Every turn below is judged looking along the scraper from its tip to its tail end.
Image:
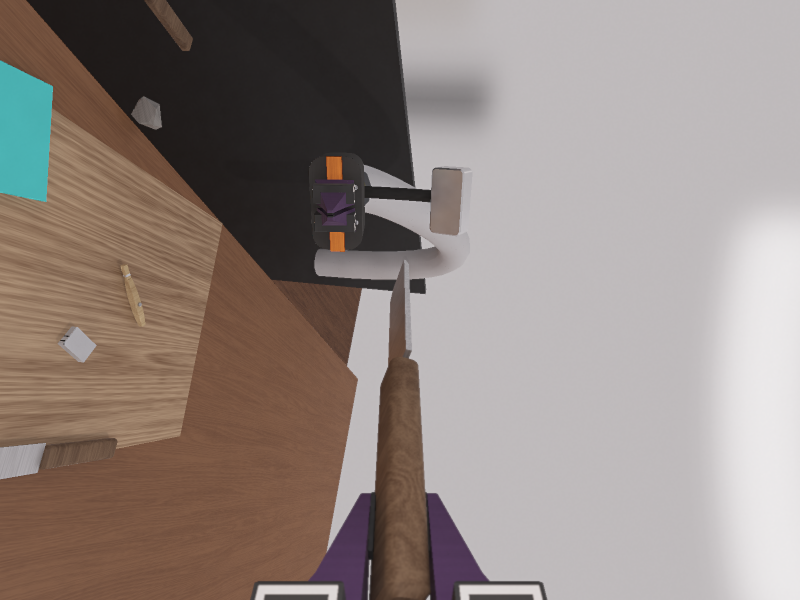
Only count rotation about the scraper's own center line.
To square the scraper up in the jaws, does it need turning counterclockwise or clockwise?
Clockwise
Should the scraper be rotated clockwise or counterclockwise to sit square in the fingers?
Clockwise
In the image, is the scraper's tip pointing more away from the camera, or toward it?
Away
